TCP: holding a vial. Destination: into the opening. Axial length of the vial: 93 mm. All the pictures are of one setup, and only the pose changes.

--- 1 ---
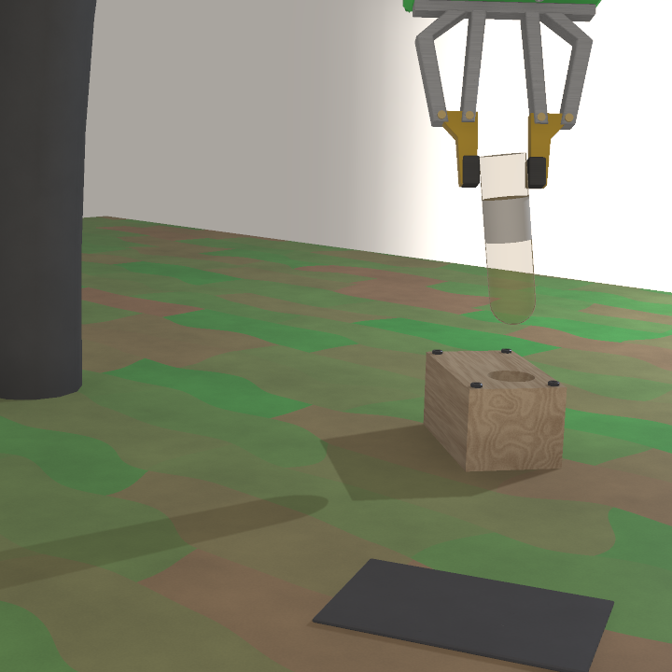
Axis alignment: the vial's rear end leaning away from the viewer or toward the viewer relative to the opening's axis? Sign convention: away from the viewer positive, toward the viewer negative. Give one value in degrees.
0.5
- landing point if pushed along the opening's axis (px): [511, 376]
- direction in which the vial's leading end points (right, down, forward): [0.10, 0.98, 0.17]
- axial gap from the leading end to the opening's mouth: 30 mm

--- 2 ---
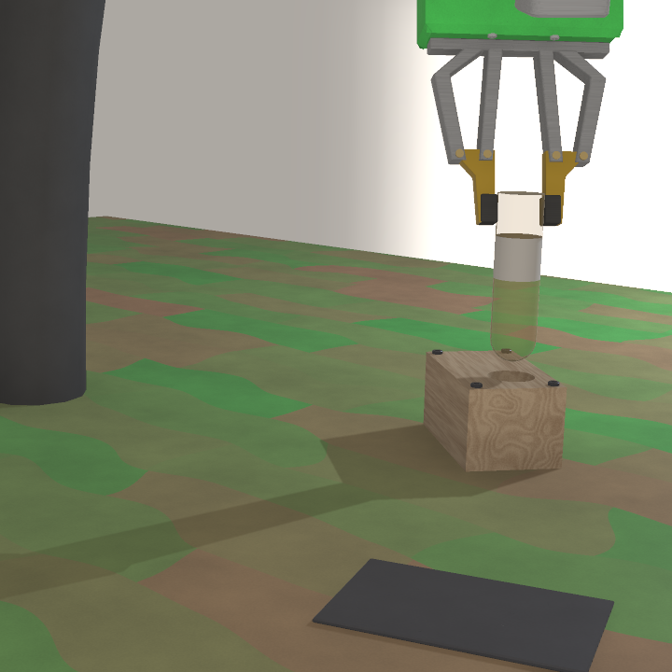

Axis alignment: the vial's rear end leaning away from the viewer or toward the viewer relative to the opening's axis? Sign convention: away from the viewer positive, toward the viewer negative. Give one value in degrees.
0.0
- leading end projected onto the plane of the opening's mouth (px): [511, 376]
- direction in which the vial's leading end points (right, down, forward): [-0.02, 0.98, 0.20]
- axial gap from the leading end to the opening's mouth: 9 mm

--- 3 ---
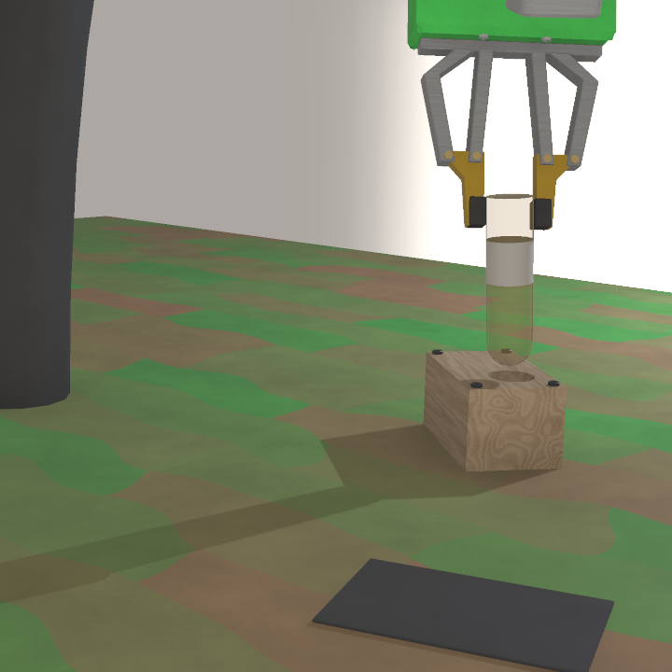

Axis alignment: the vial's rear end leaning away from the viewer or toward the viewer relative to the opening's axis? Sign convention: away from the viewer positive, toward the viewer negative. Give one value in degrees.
-1.9
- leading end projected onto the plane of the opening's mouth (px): [508, 378]
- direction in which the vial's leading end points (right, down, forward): [0.03, 0.97, 0.23]
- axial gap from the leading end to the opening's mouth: 8 mm

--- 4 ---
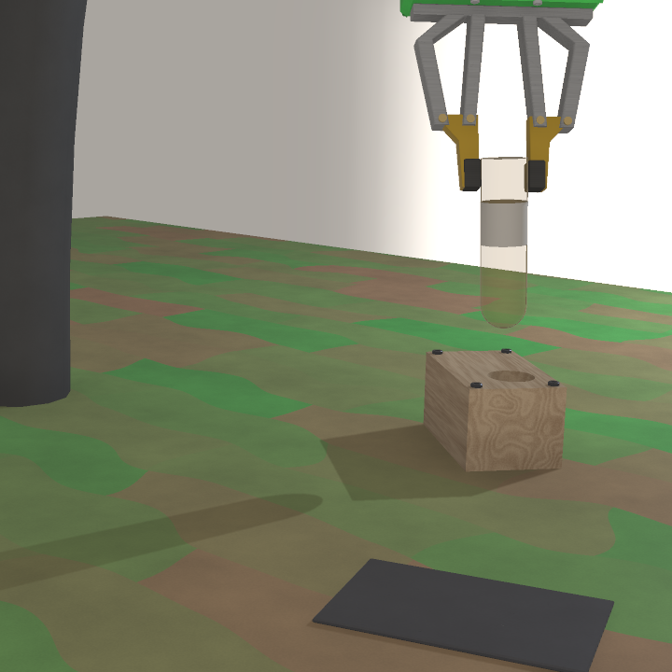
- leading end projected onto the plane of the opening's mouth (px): [500, 376]
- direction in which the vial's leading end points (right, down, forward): [0.02, 0.98, 0.20]
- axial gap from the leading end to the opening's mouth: 27 mm

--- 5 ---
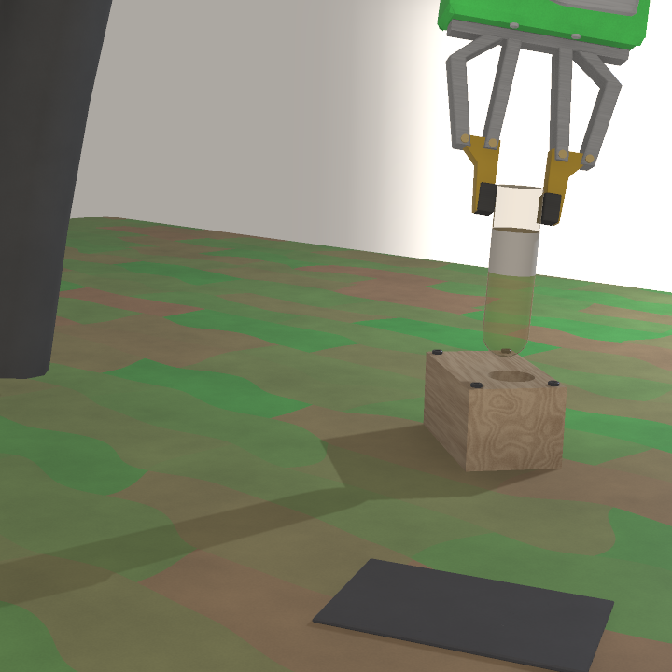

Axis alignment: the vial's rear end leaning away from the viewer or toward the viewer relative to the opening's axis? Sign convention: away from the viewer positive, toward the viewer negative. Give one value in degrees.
0.4
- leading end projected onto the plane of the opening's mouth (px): [502, 378]
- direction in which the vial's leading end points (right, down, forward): [-0.07, 0.98, 0.20]
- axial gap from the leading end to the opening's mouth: 13 mm

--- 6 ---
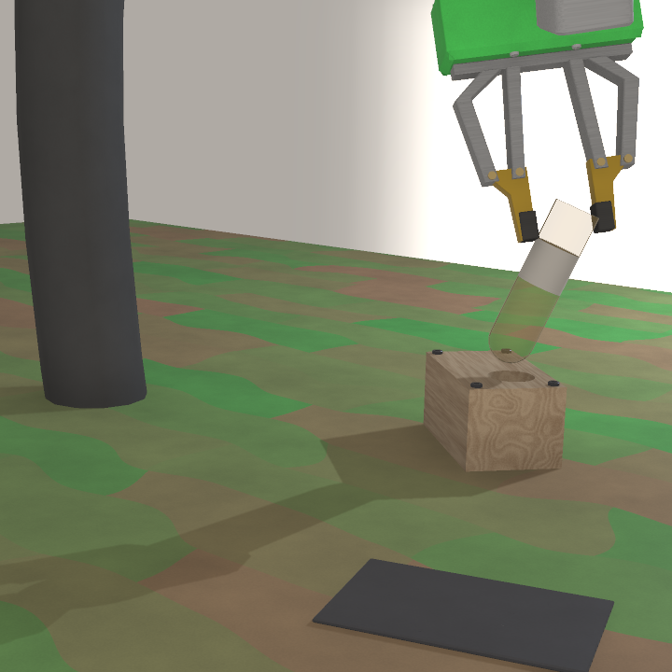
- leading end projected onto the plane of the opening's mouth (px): [500, 376]
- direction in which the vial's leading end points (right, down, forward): [-0.41, 0.89, 0.19]
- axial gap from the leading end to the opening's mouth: 9 mm

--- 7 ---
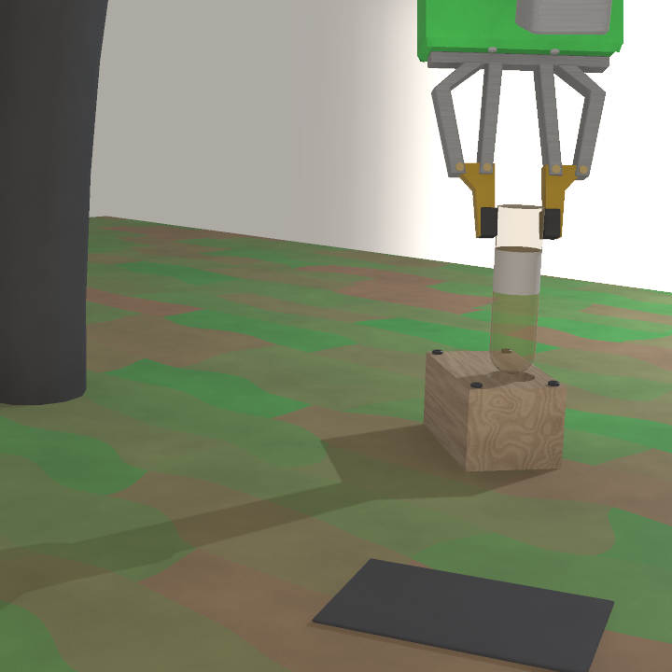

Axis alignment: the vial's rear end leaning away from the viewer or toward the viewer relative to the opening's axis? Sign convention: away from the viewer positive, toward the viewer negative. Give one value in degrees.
0.0
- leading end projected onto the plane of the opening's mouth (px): [510, 376]
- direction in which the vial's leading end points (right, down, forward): [-0.03, 0.98, 0.20]
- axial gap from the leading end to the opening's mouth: 2 mm

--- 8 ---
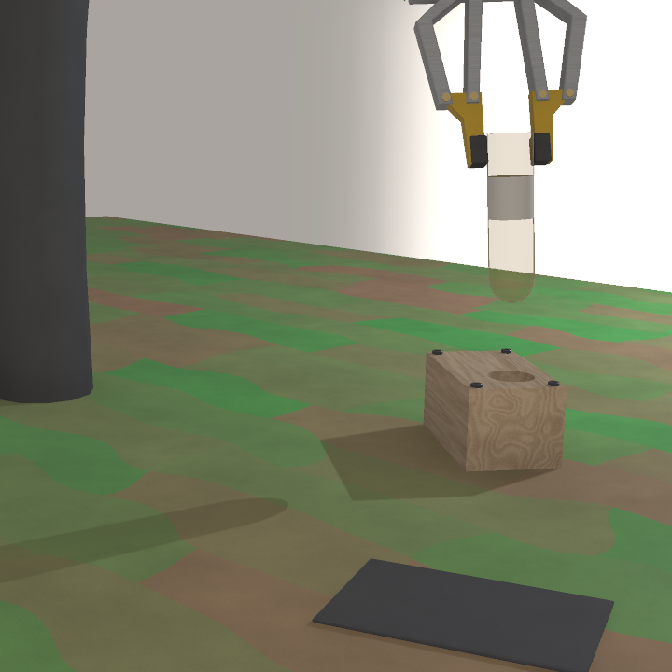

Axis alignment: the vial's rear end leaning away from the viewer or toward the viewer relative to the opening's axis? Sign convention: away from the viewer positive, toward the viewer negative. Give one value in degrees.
1.2
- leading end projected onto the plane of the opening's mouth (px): [507, 373]
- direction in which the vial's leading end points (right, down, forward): [0.04, 0.98, 0.17]
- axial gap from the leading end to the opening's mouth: 41 mm
